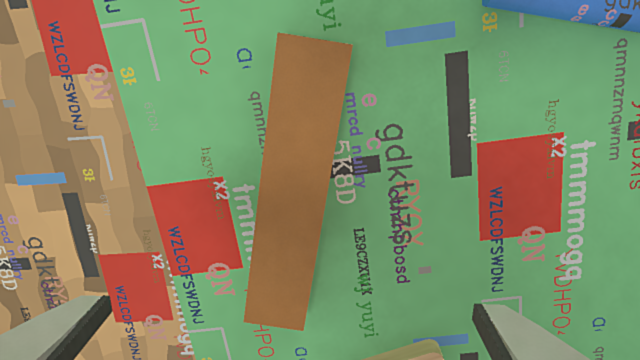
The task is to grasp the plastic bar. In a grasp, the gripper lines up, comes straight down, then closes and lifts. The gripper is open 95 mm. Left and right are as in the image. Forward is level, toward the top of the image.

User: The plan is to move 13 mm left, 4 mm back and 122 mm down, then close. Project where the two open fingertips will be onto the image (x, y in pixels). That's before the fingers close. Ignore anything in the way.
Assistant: [199, 176] and [375, 178]

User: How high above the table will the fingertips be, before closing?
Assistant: 5 mm

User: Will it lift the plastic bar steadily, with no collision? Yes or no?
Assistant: Yes
